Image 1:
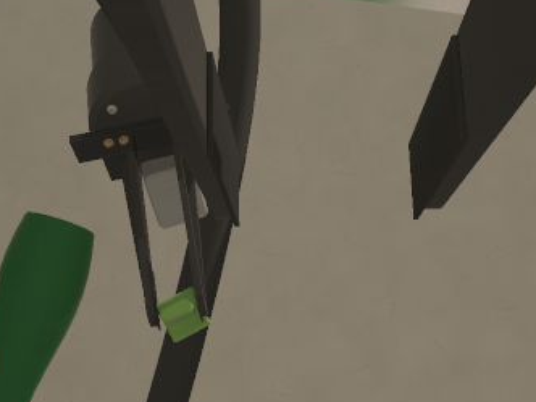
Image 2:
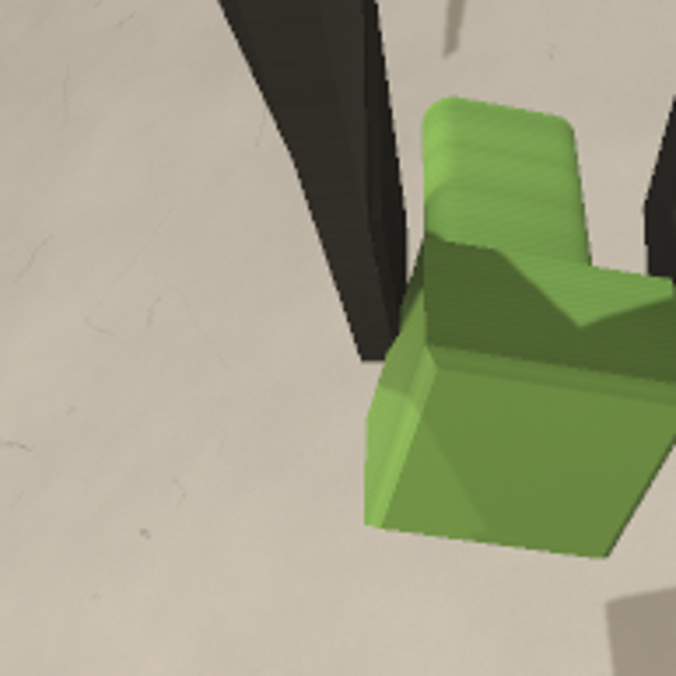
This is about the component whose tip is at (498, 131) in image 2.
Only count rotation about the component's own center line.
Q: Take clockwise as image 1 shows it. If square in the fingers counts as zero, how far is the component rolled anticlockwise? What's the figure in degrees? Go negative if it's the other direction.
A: +16.6

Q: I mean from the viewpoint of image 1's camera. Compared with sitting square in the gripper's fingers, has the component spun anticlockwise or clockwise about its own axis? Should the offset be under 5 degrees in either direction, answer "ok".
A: anticlockwise

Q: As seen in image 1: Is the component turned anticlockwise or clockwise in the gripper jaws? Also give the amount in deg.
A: 16.6 degrees anticlockwise

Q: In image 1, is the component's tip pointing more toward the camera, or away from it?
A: toward
